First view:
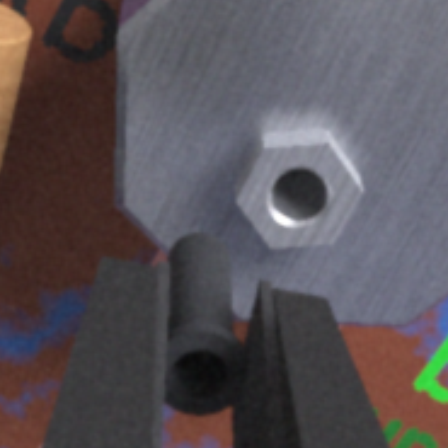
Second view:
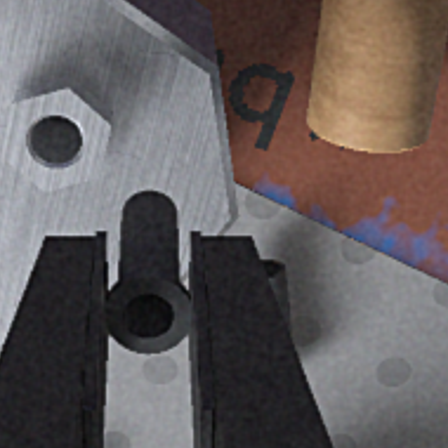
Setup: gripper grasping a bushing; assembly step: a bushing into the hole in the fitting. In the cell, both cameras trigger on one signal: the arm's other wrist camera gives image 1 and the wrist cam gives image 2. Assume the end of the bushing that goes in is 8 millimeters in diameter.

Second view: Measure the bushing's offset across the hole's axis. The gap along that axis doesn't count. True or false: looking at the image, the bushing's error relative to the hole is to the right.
True

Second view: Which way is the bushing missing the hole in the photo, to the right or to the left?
It's missing it to the right.
